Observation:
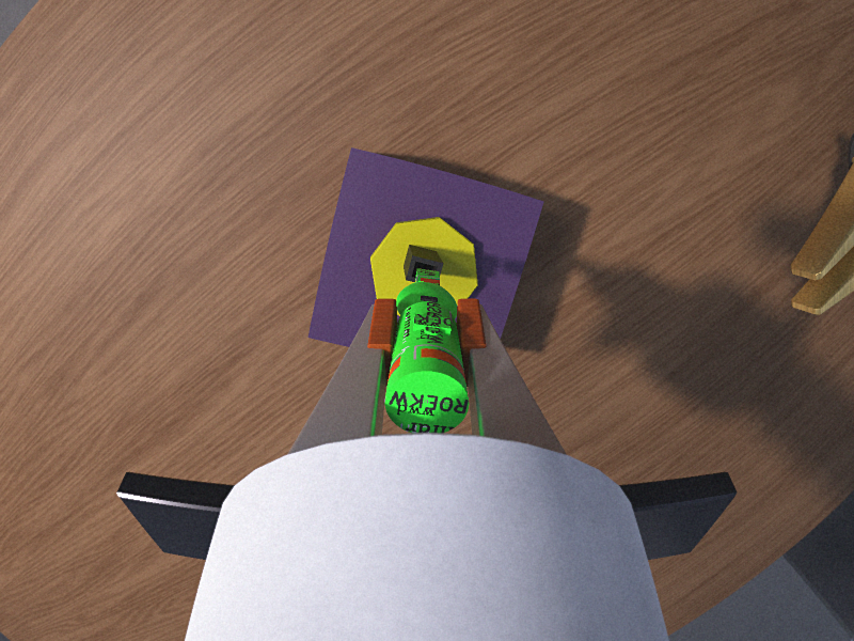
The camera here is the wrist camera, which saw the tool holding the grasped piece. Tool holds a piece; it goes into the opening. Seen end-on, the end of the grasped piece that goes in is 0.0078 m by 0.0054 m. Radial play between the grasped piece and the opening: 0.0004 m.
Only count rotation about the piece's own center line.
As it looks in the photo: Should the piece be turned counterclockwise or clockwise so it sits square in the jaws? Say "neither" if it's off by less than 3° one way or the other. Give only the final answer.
Counterclockwise
